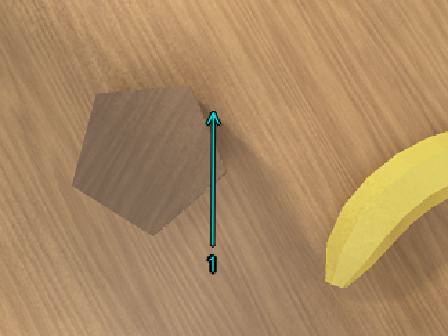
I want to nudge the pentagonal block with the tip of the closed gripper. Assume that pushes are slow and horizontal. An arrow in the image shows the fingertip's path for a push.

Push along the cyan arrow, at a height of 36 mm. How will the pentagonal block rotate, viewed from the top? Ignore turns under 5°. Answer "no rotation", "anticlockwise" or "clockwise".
anticlockwise
